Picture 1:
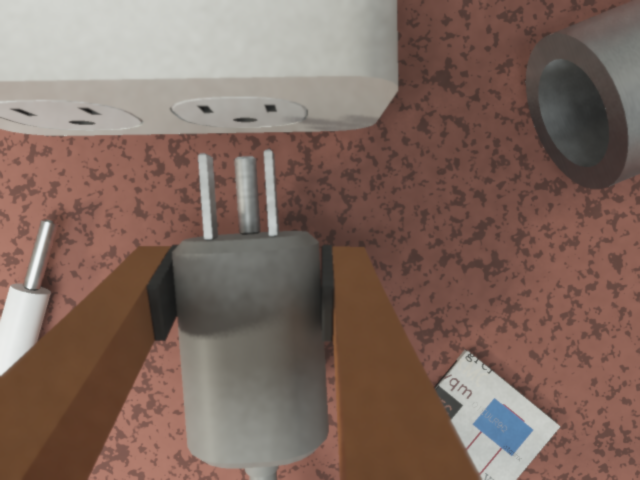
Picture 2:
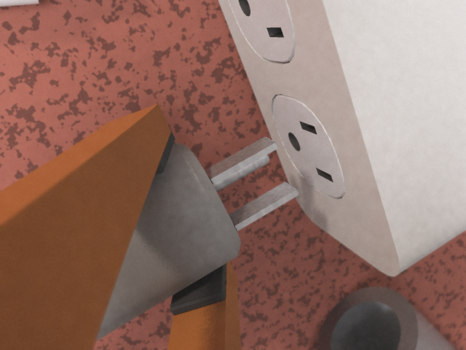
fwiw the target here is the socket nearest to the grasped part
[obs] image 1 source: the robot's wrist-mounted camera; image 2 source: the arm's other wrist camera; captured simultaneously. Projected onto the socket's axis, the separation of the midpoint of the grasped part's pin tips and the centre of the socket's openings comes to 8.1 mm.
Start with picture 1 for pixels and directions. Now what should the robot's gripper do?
Tilt the grasped part's back end 2° left and 2° toward the camera, pivoting on its tip. Shift the grasped part 1.3 mm toward the camera. Then slide it straight in.
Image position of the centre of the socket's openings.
(241, 114)
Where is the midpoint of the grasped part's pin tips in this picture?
(241, 155)
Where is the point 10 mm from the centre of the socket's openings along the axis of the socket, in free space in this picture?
(243, 163)
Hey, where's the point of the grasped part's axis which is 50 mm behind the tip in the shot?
(256, 387)
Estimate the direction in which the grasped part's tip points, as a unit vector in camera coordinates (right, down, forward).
[-0.05, -1.00, -0.08]
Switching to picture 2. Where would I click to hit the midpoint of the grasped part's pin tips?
(274, 159)
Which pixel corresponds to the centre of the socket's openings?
(305, 146)
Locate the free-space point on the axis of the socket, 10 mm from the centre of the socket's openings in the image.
(270, 166)
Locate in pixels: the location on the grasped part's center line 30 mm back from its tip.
(163, 222)
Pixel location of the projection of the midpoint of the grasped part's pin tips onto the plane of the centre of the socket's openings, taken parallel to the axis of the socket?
(302, 143)
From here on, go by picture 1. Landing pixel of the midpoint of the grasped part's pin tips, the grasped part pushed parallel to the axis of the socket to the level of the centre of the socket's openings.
(240, 115)
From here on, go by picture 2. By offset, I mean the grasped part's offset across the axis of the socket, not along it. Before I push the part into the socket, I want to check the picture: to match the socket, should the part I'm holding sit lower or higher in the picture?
lower
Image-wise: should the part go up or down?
Down
